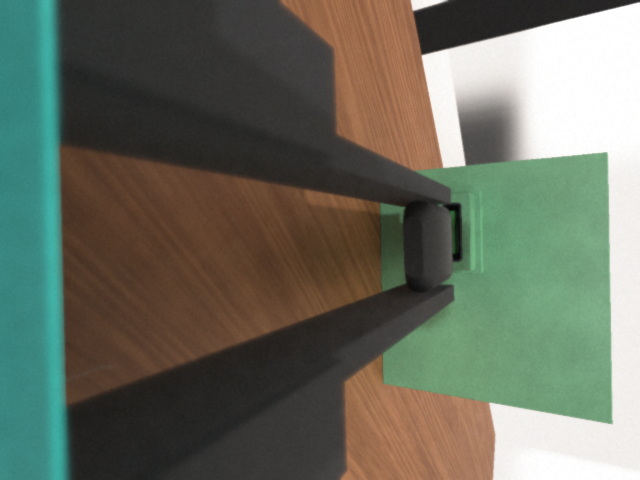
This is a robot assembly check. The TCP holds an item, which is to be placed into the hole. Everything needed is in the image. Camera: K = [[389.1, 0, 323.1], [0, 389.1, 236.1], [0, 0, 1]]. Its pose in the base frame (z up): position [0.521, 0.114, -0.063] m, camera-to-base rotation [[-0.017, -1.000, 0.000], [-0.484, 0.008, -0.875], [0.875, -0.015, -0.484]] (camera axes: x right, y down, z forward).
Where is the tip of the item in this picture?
(444, 243)

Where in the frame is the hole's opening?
(452, 232)

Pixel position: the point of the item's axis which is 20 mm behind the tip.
(433, 244)

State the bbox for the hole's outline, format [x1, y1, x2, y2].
[443, 204, 460, 260]

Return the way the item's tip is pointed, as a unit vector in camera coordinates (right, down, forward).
[0.47, -0.01, 0.88]

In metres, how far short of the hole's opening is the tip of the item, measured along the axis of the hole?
Hard to tell when looking along the axis: roughly 0.005 to 0.022 m. A side view would help.

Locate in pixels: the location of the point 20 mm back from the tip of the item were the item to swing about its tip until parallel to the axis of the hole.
(431, 244)

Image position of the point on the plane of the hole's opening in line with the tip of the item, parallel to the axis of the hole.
(450, 242)

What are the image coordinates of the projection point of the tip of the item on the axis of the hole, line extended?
(446, 232)

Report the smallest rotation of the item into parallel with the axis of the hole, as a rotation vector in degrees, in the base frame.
[-1, 0, 0]

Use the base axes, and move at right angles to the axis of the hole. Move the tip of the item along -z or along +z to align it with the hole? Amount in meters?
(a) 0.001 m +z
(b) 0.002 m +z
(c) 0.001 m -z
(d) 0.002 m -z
a

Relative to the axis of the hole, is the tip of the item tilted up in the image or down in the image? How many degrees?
0.2° up

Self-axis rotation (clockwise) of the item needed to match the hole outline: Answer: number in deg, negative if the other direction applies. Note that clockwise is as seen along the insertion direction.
0.9

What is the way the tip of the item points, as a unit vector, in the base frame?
[0.00, -1.00, -0.02]

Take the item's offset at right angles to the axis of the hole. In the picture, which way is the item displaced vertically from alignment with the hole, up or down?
Down

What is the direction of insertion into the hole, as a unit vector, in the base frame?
[0.00, -1.00, 0.00]
